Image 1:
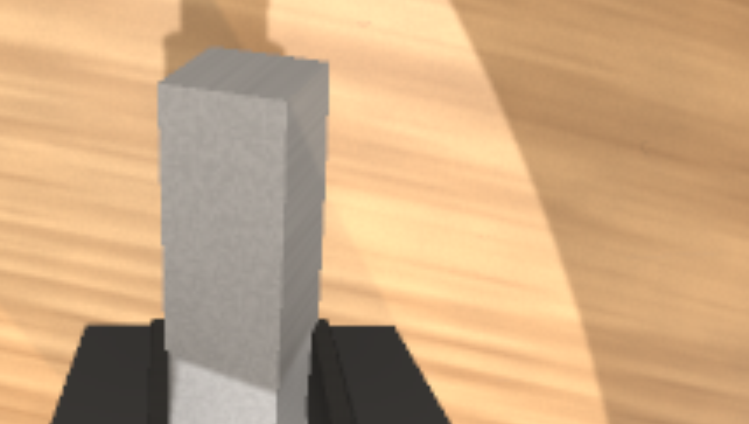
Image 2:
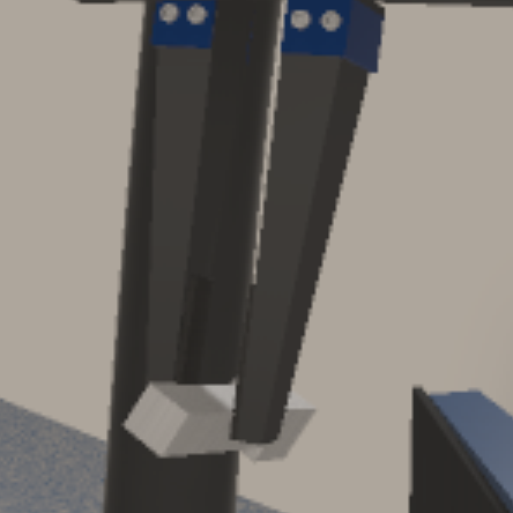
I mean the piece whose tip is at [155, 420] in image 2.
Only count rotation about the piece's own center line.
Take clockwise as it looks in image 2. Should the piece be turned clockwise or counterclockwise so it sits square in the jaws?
Counterclockwise
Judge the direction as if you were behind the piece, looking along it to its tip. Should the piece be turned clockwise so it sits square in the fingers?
Yes
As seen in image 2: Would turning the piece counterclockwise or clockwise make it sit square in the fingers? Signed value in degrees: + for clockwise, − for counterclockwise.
-25
